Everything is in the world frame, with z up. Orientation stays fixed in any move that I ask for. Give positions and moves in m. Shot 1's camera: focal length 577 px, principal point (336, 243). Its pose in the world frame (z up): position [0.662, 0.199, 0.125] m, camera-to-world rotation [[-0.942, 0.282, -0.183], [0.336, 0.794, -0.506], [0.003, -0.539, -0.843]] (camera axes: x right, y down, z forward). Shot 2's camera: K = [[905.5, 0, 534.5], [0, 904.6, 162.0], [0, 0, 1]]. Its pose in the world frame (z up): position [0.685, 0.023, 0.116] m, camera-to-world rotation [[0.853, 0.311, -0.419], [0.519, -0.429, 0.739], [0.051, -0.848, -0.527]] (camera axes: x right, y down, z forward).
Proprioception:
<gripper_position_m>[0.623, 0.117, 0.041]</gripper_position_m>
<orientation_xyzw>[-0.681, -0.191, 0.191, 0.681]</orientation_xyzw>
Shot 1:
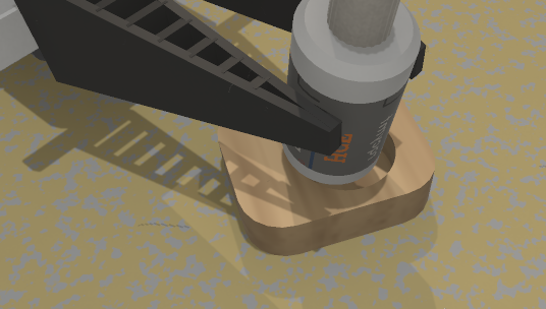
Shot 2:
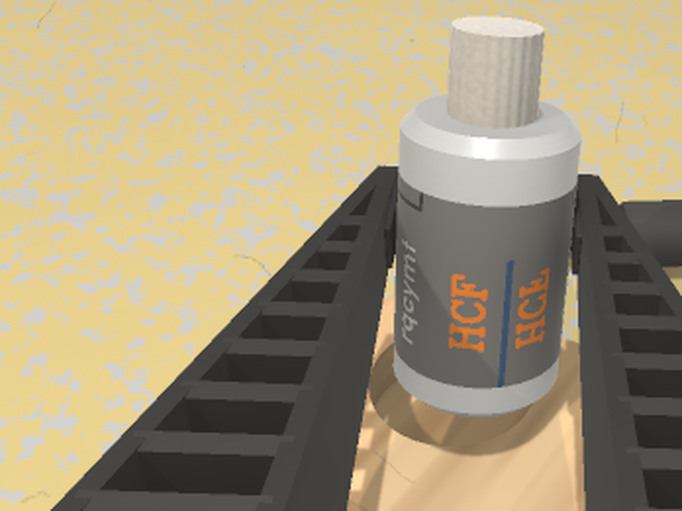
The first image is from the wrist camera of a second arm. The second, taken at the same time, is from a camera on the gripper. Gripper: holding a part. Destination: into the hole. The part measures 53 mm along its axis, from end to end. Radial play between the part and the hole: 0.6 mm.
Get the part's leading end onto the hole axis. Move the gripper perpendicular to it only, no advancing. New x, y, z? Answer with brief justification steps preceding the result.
Now at [0.623, 0.117, 0.041]
Move by [-0.004, 0.000, 0.000]
x: 0.623 - 0.004 = 0.619
y: 0.117 + 0.000 = 0.117
z: 0.041 + 0.000 = 0.041
Final answer: [0.619, 0.117, 0.041]

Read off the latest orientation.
[-0.681, -0.191, 0.191, 0.681]
